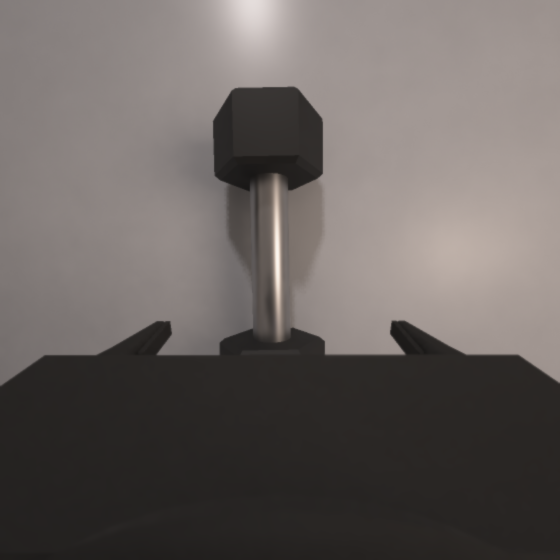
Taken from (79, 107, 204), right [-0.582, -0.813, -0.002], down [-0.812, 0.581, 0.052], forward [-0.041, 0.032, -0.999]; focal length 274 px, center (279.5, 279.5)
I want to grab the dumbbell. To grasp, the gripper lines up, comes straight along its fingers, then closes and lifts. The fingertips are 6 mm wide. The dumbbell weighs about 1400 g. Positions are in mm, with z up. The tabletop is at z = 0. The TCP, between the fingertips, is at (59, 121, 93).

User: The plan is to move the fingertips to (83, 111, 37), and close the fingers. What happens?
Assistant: It slips out of the fingers as they lift.

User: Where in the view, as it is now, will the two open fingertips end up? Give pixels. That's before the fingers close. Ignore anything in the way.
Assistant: (198, 265) and (344, 264)

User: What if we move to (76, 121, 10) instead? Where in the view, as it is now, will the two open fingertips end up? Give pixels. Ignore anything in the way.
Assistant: (204, 281) and (329, 281)

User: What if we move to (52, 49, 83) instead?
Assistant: (322, 238) and (525, 238)

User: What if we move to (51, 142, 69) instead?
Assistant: (167, 353) and (345, 352)
